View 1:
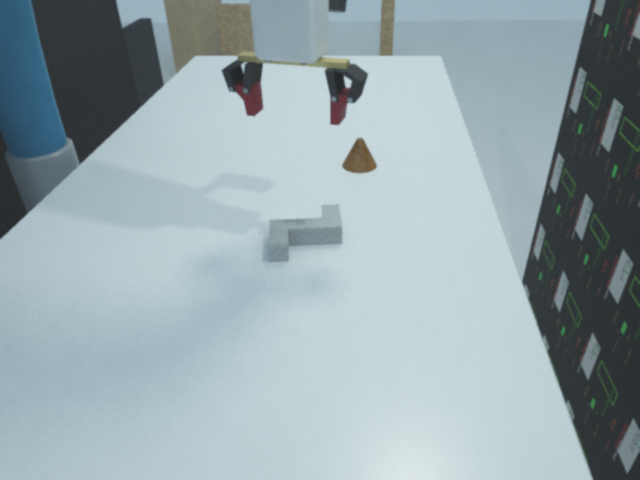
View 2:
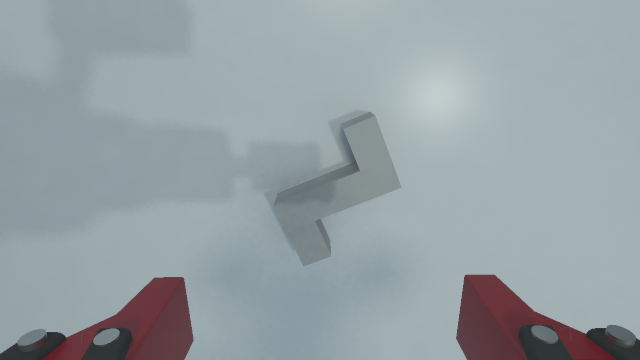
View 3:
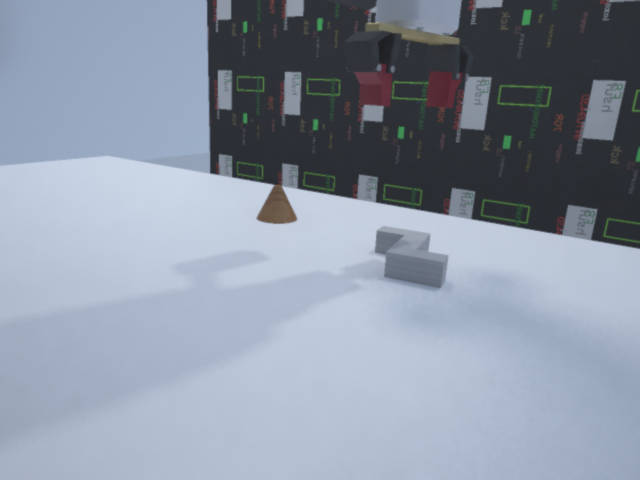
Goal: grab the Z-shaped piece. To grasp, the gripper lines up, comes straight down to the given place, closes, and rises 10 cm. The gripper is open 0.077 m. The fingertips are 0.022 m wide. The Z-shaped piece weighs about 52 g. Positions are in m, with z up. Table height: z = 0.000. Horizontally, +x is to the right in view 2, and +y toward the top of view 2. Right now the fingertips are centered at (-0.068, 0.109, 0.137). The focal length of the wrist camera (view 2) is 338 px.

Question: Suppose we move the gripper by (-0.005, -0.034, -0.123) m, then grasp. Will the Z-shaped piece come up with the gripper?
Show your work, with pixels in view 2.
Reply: Open fingertips: (256, 228) and (372, 227)
Their height above the table: 0.014 m
Way in: clear.
The fingers overlap it by 0.008 m from their tips.
Width at the pads: 0.029 m
Once gripped, the pads press on it head-on.
Weight: about 52 g
Center of mass: (336, 190), 0.032 m horizontally from the middle of where it's gripped
The pads can hold that.
Answer: Yes.

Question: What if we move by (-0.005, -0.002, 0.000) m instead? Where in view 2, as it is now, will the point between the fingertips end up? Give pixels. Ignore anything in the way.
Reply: (307, 314)
